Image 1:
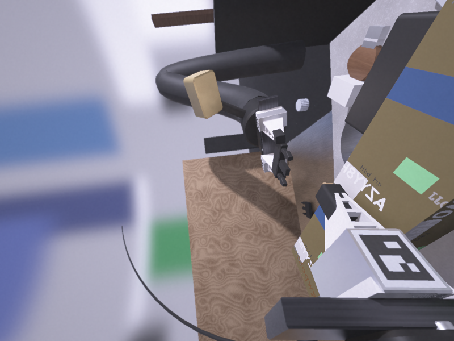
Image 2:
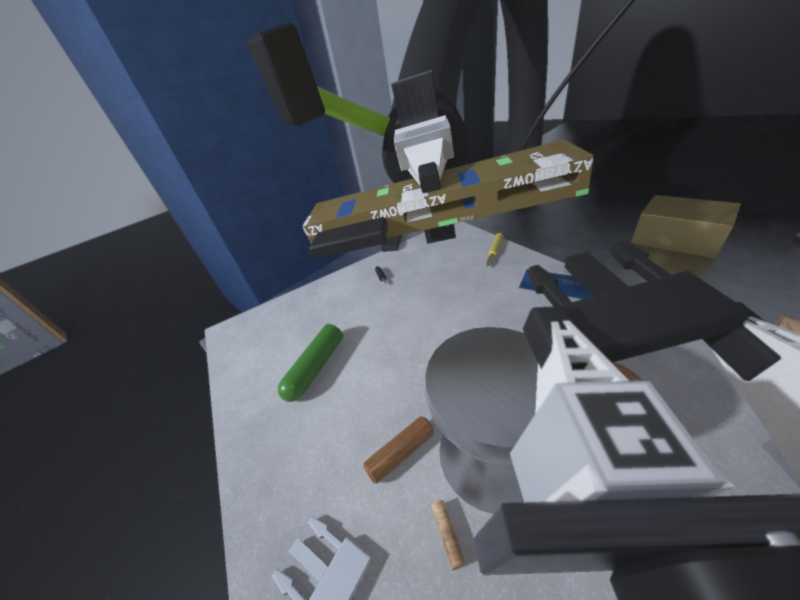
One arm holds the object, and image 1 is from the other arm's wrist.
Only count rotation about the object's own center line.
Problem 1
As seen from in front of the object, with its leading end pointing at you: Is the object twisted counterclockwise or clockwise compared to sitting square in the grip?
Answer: Clockwise
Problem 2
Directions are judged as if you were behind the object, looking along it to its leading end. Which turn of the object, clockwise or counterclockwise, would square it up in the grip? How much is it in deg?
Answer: 13.0° clockwise
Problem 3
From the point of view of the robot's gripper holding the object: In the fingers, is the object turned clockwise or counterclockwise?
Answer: Counterclockwise
